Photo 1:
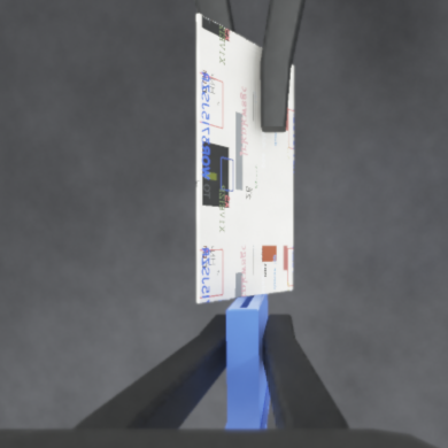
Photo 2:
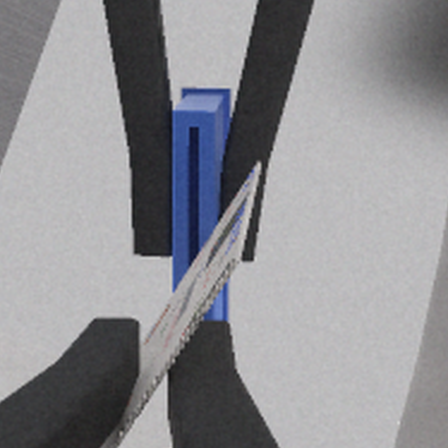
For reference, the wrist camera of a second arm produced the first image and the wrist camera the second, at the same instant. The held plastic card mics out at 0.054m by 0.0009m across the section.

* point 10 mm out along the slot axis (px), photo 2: (189, 265)
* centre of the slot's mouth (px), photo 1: (250, 297)

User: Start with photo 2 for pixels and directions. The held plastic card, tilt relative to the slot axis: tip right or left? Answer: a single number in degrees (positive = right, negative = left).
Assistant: 1
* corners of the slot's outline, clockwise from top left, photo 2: (188, 127), (199, 127), (198, 374), (188, 374)
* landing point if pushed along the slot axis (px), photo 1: (250, 296)

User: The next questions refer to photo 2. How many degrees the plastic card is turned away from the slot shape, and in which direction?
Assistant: 32° clockwise

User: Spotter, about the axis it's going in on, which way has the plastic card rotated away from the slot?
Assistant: Clockwise

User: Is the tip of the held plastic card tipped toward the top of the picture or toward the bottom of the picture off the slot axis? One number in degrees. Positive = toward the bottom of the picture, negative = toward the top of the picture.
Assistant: 0

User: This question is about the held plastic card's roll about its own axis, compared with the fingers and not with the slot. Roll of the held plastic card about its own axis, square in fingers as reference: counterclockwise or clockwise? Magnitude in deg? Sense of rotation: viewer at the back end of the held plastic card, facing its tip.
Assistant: clockwise, 32°
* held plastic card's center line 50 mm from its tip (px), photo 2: (166, 336)

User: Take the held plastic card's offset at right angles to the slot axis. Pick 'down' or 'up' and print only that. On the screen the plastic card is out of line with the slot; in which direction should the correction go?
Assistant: up

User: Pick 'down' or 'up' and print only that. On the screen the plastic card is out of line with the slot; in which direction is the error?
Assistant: down
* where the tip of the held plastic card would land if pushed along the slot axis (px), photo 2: (193, 265)
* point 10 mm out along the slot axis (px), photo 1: (249, 268)
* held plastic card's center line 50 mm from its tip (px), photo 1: (251, 149)
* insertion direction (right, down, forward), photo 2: [0.01, -0.21, 0.98]
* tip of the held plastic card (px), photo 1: (250, 295)
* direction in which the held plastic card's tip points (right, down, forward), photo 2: [0.03, -0.21, 0.98]
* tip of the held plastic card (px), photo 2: (193, 266)
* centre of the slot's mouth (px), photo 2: (193, 254)
